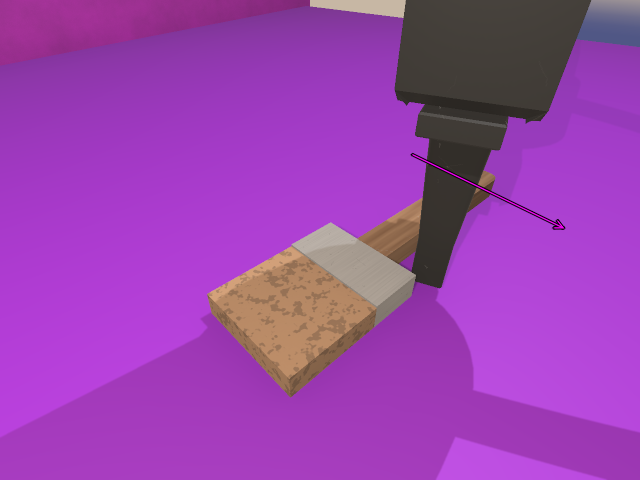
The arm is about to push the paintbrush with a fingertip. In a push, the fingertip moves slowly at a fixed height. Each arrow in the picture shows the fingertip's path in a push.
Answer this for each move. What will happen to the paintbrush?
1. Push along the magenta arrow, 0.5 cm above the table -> It slides, and turns clockwise by about 30° (seen from above).
